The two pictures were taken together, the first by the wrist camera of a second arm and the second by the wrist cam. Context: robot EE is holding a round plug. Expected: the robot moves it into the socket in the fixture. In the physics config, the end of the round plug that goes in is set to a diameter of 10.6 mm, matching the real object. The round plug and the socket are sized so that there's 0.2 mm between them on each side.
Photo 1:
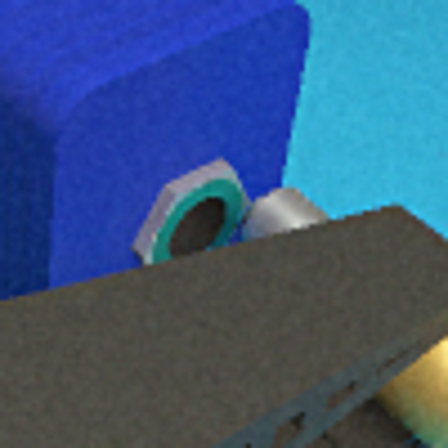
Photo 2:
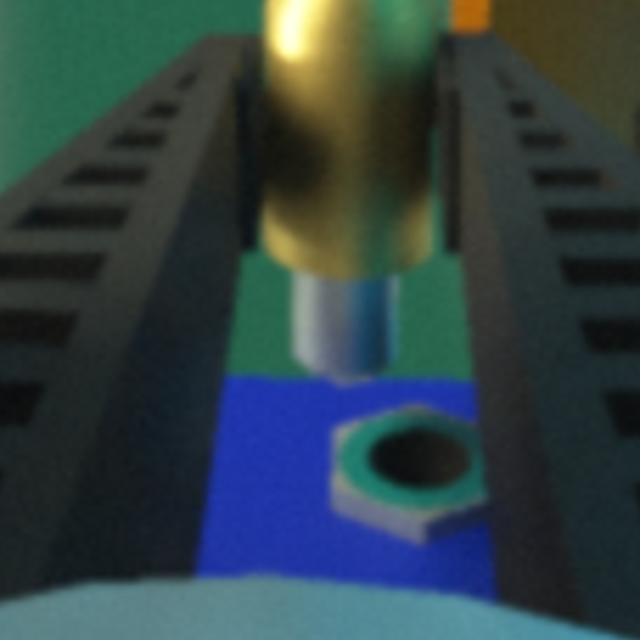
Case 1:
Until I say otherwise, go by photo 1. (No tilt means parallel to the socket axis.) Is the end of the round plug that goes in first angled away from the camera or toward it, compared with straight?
toward
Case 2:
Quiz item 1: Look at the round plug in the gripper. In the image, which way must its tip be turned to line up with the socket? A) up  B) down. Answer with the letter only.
B
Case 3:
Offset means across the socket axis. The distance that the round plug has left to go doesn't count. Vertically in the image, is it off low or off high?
High
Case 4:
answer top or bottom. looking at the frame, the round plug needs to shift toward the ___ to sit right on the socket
bottom
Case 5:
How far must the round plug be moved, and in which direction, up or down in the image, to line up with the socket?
7.6 mm down
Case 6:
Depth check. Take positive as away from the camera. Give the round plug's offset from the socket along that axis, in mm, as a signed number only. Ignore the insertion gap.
-3.5
